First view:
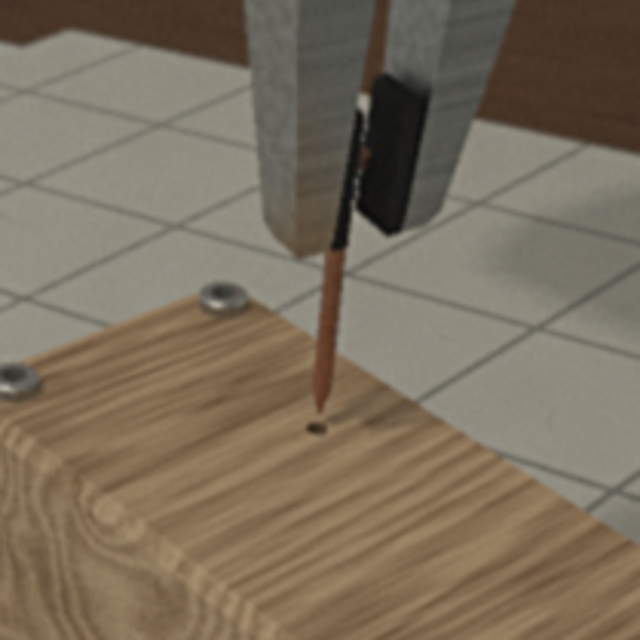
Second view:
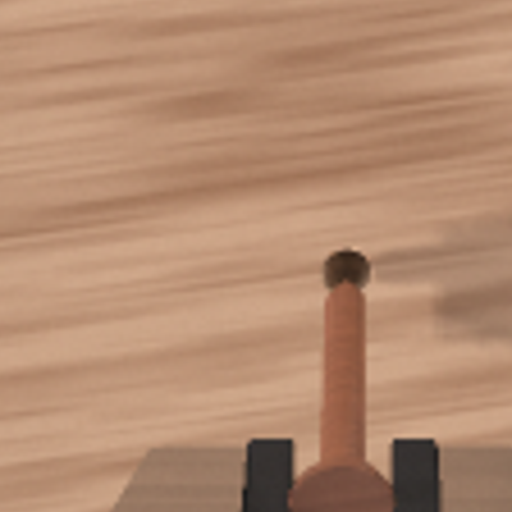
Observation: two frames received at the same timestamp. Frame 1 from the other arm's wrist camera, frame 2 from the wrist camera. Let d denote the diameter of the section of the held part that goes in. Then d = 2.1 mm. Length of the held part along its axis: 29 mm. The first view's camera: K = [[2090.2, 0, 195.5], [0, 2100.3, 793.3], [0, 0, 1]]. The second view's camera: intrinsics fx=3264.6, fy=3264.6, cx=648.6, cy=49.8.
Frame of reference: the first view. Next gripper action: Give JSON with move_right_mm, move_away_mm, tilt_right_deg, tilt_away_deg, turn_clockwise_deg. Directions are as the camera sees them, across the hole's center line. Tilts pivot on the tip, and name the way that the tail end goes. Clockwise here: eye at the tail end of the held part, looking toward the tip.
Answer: {"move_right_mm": 0.1, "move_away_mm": 0.0, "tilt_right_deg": 0, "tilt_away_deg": 0, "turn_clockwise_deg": 0}
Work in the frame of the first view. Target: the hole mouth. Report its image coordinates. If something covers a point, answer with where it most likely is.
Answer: (318, 427)
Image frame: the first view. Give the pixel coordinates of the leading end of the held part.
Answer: (319, 413)
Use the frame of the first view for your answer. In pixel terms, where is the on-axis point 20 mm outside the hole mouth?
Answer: (336, 253)
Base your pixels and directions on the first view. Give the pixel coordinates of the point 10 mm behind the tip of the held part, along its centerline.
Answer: (328, 328)
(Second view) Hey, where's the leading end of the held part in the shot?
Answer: (346, 283)
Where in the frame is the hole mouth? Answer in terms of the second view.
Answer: (347, 273)
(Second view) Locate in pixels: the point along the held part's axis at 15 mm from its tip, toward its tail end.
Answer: (344, 393)
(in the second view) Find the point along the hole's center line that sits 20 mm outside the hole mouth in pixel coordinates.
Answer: (344, 421)
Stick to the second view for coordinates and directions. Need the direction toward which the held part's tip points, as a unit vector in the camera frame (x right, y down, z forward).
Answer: [-0.08, -0.27, 0.96]
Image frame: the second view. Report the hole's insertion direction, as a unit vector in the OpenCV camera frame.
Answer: [-0.08, -0.27, 0.96]
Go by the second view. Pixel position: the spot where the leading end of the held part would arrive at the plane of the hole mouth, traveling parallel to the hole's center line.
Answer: (346, 272)
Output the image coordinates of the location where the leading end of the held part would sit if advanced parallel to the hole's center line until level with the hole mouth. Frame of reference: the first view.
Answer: (317, 427)
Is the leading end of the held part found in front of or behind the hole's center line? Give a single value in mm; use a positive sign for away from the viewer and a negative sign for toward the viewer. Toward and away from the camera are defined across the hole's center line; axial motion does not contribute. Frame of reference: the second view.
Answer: -0.1
